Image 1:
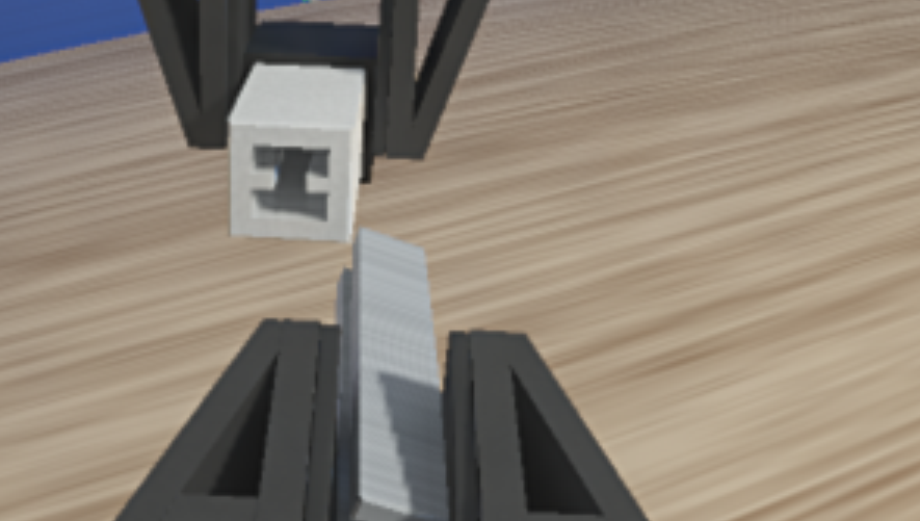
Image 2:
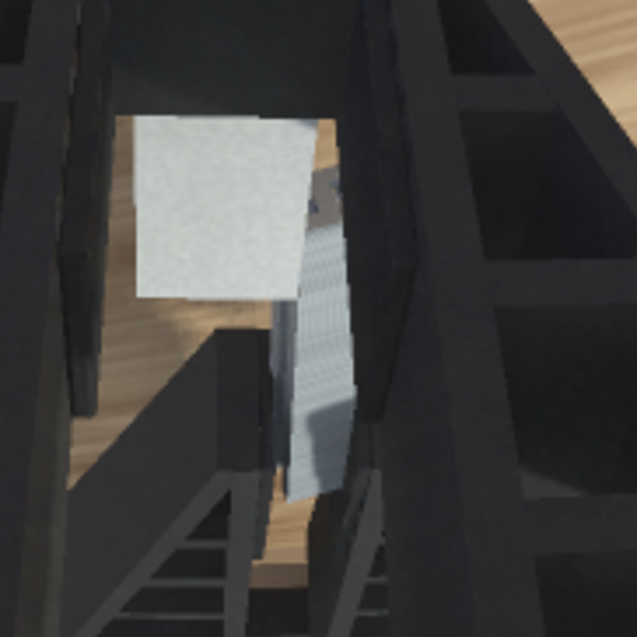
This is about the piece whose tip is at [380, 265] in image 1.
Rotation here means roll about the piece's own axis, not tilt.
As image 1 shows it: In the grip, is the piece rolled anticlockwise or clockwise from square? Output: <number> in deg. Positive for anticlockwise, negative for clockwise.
-17
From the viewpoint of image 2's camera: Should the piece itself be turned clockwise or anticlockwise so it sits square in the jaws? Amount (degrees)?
17 degrees clockwise
